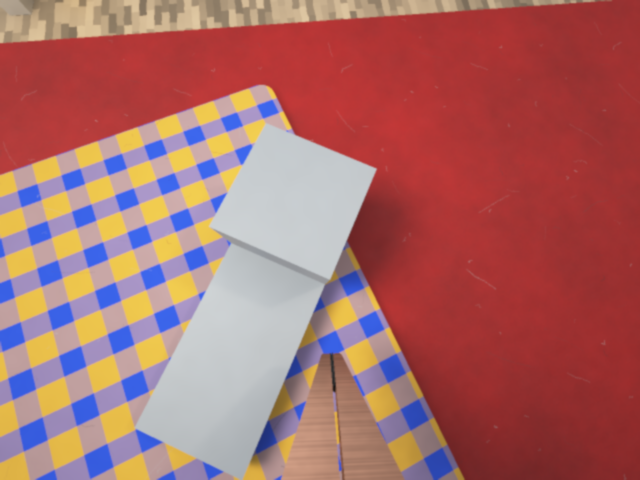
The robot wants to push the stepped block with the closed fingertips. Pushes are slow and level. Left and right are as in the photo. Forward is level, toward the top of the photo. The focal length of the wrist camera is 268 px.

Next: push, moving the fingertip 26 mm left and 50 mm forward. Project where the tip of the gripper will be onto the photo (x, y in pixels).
[275, 244]

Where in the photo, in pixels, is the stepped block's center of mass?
[279, 256]

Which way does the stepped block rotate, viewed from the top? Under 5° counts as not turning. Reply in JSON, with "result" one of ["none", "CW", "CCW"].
{"result": "none"}

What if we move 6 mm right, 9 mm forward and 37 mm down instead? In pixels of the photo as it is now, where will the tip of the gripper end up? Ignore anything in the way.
[336, 327]

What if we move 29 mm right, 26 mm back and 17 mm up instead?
[415, 441]

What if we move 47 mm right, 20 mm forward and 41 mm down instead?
[401, 306]

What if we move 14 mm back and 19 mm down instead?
[328, 377]
